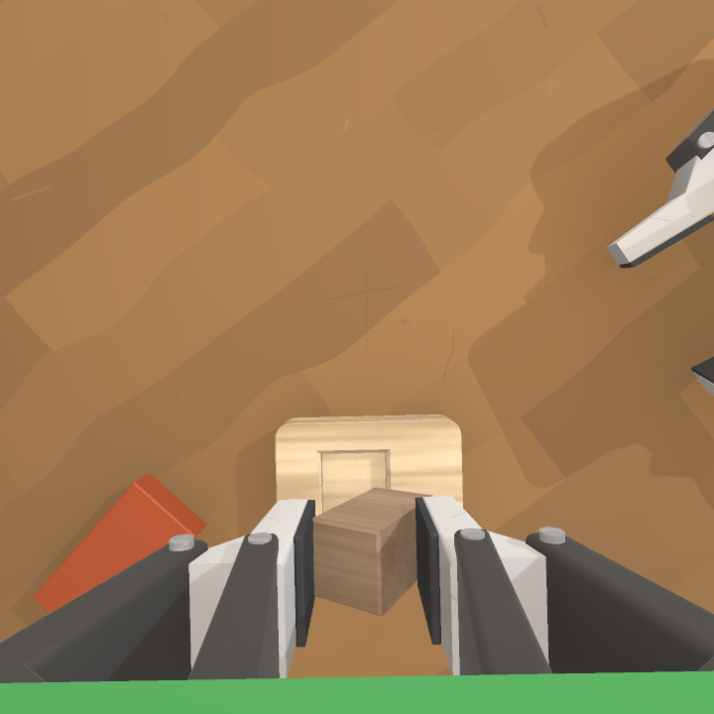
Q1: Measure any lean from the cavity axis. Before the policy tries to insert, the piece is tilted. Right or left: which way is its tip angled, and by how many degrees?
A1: Right, 30 degrees
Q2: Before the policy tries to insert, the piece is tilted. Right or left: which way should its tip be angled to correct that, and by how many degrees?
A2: Left, 30 degrees
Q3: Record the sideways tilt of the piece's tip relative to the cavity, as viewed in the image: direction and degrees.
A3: Right, 30°
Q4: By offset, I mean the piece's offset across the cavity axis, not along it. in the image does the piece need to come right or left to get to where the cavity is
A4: left
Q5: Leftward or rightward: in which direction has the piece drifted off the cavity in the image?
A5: Rightward
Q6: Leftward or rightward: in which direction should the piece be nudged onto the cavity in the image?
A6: Leftward
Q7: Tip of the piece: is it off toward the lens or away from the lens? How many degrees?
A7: Away from the lens, 4°
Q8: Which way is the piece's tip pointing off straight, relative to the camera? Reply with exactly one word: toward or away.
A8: away
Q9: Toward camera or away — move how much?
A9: 5 mm toward the camera.
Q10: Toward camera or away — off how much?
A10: 5 mm away from the camera.
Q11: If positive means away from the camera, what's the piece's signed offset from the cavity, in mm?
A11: +5 mm
